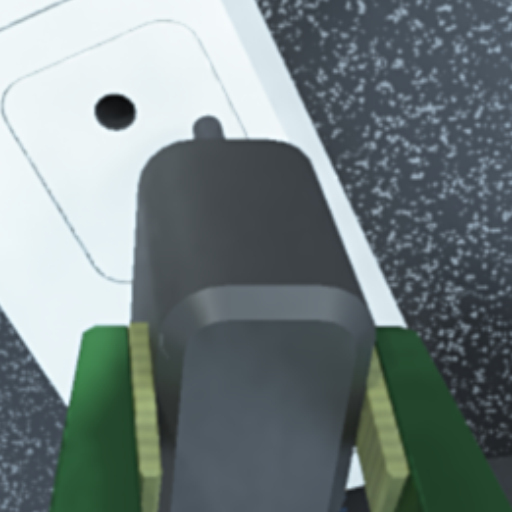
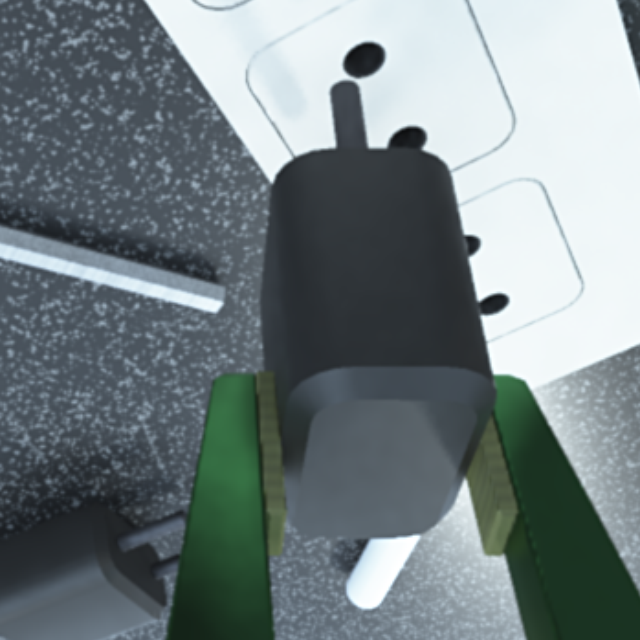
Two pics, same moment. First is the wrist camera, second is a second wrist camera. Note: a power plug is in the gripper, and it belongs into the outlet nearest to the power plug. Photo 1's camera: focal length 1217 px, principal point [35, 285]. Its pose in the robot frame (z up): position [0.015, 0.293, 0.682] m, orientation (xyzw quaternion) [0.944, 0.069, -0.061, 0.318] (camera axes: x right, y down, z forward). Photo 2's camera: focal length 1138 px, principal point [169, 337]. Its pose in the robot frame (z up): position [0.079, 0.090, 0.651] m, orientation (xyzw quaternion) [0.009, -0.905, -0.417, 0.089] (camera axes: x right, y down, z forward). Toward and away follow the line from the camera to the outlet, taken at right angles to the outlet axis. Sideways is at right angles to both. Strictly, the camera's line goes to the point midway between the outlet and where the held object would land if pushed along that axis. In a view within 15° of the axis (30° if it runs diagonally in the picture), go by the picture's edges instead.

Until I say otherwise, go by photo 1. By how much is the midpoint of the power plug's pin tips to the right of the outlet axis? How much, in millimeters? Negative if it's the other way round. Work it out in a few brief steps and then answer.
Leading end at [201, 184], outlet at [142, 161]
Gap along the axis ≈ 6.3 mm
Pushed straight in, it lands at [203, 162]
Its miss has a component of 60.5 px to the right
Scale that way ≈ 6.5 px/mm
Offset = 60.5 / 6.5 = 9.3 mm
=> +9.3

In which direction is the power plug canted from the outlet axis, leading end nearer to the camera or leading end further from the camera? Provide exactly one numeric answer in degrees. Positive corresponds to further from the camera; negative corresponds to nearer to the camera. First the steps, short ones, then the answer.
Leading end at [201, 184]
50 mm back along its center line: [249, 394]
If it were straight, that would be at [180, 408]
The difference has a component of 19.1 px nearer to the camera
At about 6.43 px/mm, that's 19.1 / 6.43 = 3.0 mm
Its back end leans asin(3.0 / 50) = 3° that way, so its leading end points further from the camera
=> +3

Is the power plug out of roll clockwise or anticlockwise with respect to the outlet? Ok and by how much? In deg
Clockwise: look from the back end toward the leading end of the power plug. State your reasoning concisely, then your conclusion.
Across its leading end, its midline runs from [187, 184] to [215, 184]
Matched to the outlet, that would run from [188, 190] to [214, 178]
So it's rolled about 29° clockwise
=> clockwise, 29°

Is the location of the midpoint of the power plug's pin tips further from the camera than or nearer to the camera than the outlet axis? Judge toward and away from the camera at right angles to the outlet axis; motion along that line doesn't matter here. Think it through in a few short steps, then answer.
Photo 1: leading end at [201, 184], outlet at [142, 161]
Photo 2: leading end at [336, 139], outlet at [386, 102]
Let g be the gap along the axis, d the offset away from photo 1's camera, and s the offset to the right in photo 1
s ≈ 9.3 mm
In photo 1 it looks 1.9 mm out along the axis: 0.52 g + 0.86 d - 0.04 s = 1.9
In photo 2 it looks 1.7 mm out along the axis: 0.68 g - 0.64 d - 0.36 s = 1.7
Solving: g = 6.3 mm, d = -1.2 mm
=> nearer

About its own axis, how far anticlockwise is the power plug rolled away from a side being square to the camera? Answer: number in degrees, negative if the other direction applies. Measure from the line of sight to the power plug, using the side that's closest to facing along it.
-15
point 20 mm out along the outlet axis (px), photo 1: [130, 233]
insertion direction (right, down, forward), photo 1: [0.16, -0.59, 0.79]
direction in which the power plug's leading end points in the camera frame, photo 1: [0.00, -0.56, 0.83]
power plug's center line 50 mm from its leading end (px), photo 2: [371, 422]
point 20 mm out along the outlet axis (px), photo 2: [425, 191]
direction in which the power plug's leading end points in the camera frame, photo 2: [0.00, -0.80, 0.60]
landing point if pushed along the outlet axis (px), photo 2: [326, 112]

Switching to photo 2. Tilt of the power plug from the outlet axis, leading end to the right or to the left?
right
